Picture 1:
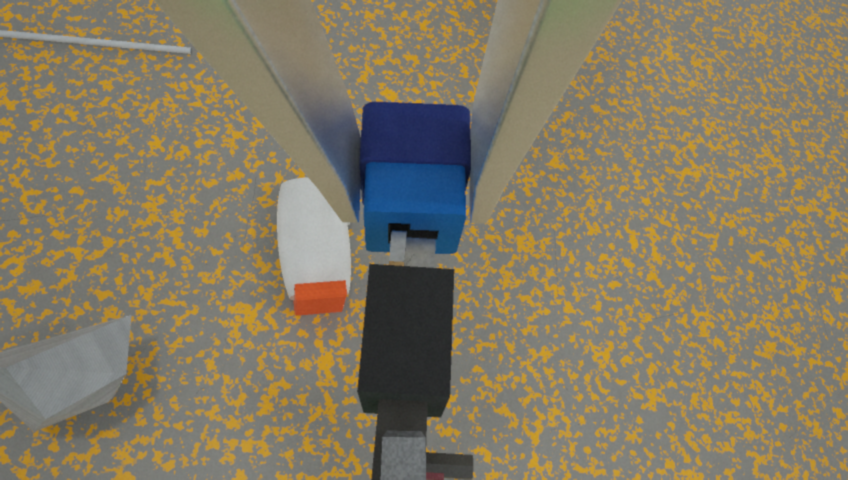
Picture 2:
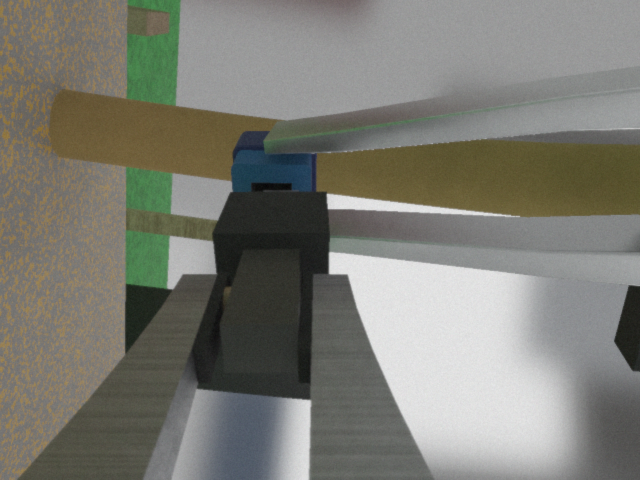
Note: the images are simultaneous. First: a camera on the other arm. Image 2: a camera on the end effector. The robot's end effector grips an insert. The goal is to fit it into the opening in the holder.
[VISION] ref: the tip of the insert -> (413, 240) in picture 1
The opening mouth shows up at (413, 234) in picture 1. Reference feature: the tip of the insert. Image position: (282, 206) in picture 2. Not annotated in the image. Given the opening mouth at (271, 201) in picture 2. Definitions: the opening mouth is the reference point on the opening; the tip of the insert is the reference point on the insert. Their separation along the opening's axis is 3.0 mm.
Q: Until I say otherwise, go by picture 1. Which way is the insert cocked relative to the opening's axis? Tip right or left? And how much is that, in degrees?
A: right, 3°
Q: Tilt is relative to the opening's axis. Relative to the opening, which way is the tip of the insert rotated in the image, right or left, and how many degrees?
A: Right, 3 degrees
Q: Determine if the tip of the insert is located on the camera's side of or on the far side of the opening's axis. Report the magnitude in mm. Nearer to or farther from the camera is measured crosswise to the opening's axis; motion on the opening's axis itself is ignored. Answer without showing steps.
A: camera's side, 3.1 mm
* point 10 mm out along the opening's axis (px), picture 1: (412, 274)
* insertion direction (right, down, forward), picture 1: [0.01, -0.91, 0.41]
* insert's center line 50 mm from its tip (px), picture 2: (267, 303)
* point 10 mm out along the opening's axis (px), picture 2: (268, 216)
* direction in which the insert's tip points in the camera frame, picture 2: [-0.01, -0.43, 0.90]
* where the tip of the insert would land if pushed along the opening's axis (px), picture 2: (282, 201)
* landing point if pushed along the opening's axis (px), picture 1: (413, 228)
